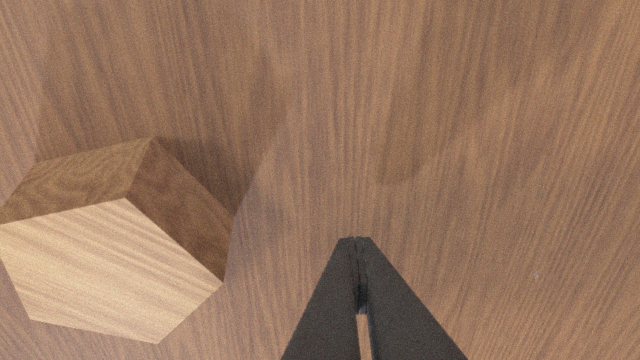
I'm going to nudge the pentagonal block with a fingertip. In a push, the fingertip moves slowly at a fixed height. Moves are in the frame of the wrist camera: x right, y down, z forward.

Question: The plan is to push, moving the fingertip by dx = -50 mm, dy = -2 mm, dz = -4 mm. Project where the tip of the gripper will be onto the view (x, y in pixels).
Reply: (182, 245)

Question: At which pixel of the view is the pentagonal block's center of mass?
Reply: (121, 244)

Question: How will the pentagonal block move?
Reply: It slides along with almost no turn.
